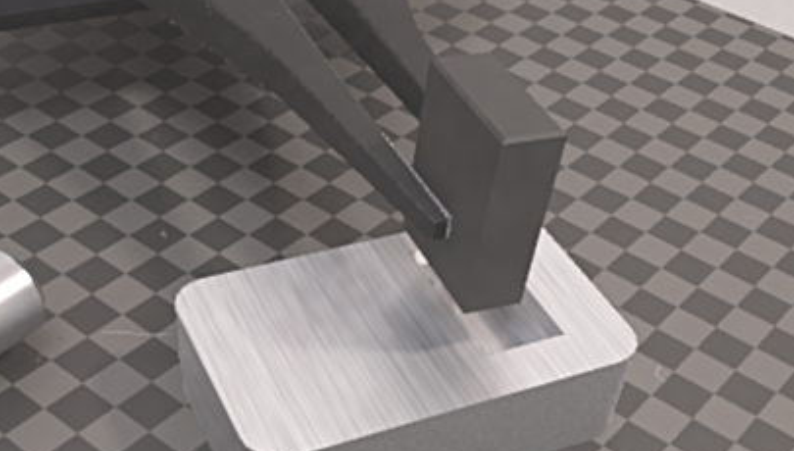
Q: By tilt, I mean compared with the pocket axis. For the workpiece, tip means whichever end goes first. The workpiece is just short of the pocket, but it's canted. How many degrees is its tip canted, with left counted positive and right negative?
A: +2°

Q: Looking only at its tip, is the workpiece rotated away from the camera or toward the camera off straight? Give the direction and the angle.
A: Toward the camera, 2°

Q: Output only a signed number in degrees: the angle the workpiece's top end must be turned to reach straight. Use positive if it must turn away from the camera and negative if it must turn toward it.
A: -2

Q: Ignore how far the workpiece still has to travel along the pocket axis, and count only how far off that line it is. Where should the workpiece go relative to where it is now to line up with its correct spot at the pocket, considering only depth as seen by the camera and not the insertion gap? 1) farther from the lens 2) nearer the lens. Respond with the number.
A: 1

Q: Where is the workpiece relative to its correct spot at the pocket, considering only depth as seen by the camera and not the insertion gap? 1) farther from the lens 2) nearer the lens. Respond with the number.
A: 2

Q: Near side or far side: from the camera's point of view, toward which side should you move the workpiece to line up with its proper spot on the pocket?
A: Far side

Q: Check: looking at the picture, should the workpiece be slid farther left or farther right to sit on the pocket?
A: Farther right
